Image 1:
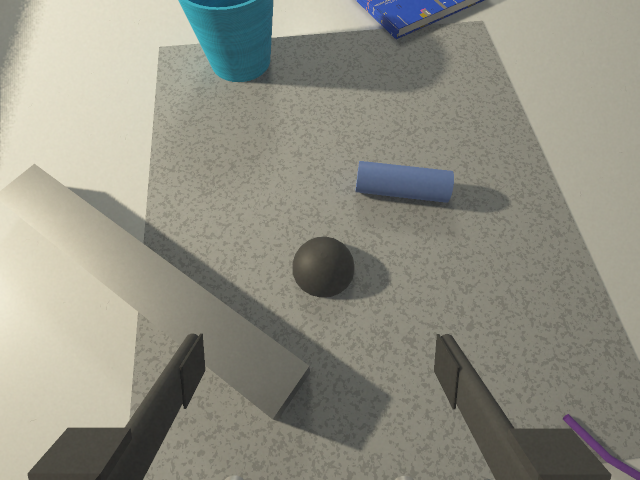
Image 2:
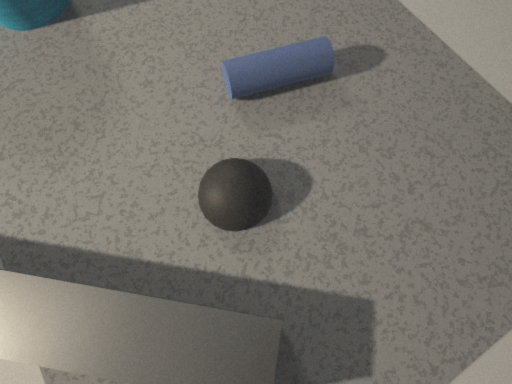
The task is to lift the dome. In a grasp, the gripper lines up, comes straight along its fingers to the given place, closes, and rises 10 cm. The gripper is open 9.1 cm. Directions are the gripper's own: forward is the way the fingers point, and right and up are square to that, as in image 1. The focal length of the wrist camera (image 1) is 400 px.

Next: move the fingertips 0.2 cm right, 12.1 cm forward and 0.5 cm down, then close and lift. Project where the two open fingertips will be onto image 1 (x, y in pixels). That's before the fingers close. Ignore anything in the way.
(256, 268) and (387, 269)

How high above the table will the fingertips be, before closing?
2.8 cm

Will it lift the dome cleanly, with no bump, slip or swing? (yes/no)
no

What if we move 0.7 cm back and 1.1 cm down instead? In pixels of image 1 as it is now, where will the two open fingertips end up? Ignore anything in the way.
(201, 386) and (437, 387)

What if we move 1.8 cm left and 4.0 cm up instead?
(149, 253) and (395, 254)
